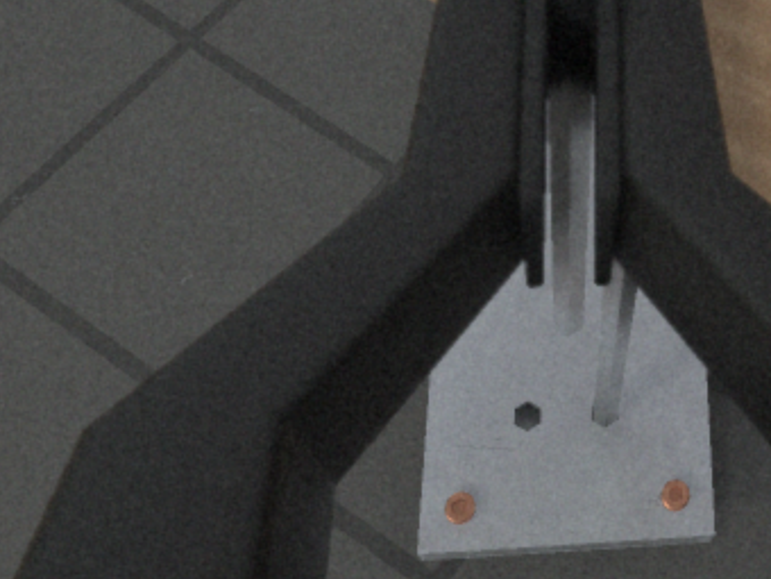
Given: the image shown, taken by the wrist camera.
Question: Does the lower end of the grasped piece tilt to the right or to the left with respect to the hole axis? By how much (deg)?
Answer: 0°

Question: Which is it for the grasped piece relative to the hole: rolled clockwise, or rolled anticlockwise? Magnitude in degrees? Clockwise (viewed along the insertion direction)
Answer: 0°

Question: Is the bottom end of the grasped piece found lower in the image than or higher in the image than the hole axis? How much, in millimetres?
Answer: 2.9 mm higher

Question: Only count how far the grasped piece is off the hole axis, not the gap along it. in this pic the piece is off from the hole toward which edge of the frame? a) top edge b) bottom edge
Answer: a

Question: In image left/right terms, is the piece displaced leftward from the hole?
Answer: No

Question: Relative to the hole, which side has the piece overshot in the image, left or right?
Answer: Right
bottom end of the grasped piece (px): (568, 320)
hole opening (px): (527, 416)
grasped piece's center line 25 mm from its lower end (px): (569, 246)

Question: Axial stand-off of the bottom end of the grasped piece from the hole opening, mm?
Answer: Unclear from nearly end-on: about 25 to 44 mm. A side view would help.
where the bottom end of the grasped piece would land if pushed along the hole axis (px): (567, 397)
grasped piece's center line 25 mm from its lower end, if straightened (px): (569, 246)
